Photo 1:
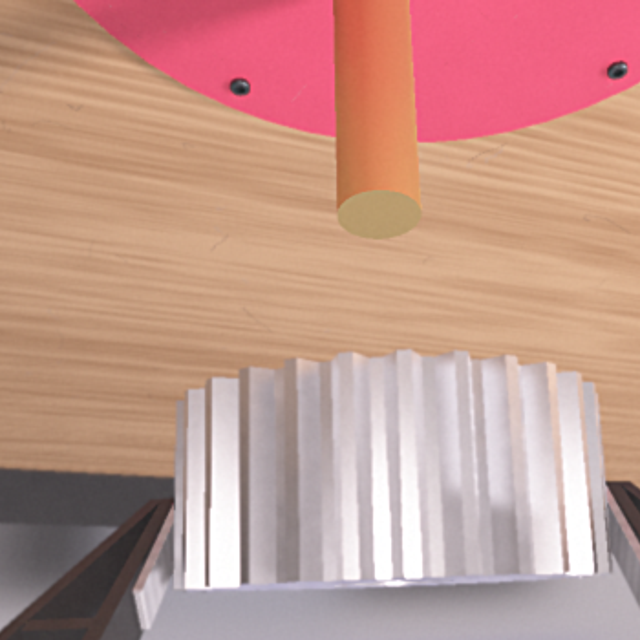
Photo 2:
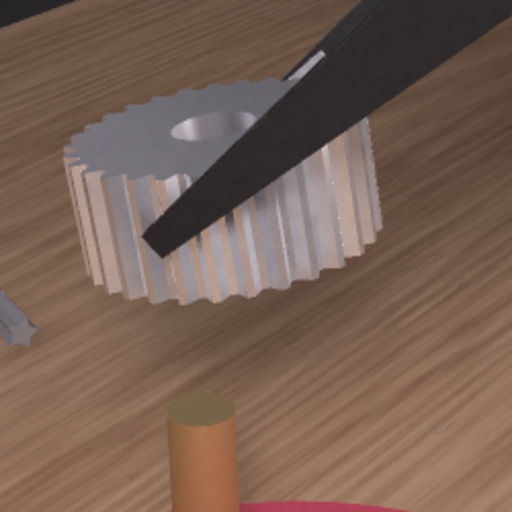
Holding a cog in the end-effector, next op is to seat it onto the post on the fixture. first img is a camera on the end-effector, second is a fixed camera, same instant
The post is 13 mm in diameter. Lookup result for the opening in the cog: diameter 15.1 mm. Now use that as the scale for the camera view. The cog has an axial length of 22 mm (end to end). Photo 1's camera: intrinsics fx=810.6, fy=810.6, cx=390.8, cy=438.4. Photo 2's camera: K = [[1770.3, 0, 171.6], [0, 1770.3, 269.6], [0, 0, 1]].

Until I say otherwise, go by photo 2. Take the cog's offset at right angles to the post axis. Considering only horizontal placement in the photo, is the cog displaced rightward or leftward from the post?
It's displaced rightward.
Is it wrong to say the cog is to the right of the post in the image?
No
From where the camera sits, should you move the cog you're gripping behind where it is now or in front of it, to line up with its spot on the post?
Behind
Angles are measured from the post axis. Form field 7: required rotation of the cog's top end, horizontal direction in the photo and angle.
Right, 7.1°
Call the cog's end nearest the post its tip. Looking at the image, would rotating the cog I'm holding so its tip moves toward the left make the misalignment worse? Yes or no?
No
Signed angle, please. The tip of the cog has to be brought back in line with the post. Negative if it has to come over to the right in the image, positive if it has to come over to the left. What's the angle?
7.1°
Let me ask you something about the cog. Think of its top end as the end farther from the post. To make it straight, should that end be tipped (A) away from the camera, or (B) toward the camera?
B
